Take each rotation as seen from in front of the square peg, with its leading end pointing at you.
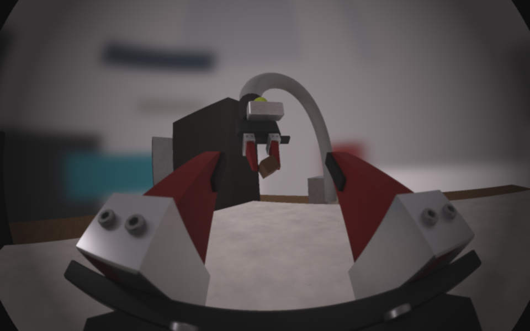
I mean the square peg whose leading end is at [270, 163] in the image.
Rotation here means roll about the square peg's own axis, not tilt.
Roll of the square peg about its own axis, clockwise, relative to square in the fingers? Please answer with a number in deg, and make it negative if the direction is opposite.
-27
